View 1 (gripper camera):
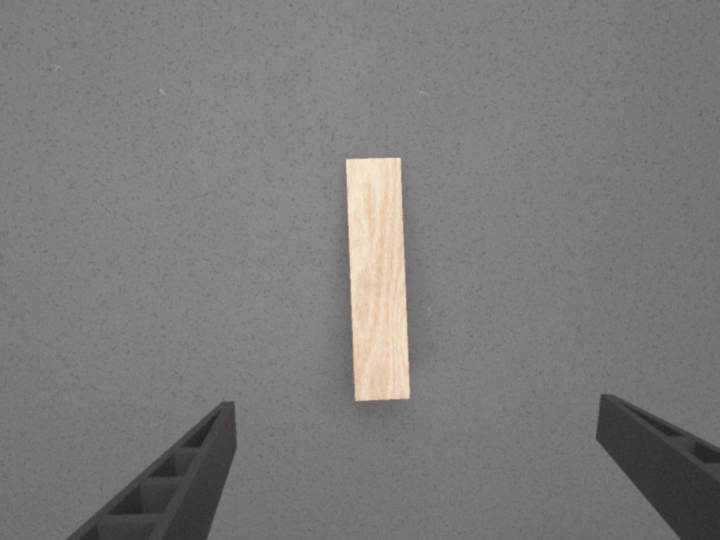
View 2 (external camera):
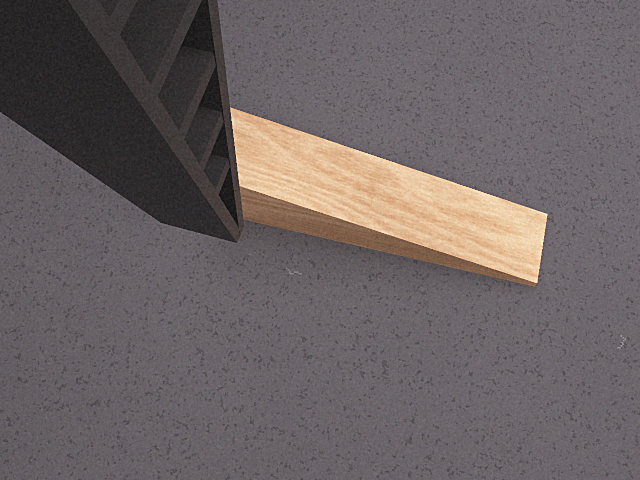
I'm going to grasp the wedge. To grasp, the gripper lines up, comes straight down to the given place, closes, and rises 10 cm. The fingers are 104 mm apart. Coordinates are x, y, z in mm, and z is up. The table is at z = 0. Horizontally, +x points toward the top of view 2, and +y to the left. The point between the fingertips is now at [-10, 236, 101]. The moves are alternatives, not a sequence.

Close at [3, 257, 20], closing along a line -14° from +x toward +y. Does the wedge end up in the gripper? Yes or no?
Yes

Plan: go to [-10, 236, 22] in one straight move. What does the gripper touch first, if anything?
Nothing

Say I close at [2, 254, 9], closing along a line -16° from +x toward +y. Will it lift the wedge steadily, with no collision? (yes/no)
yes
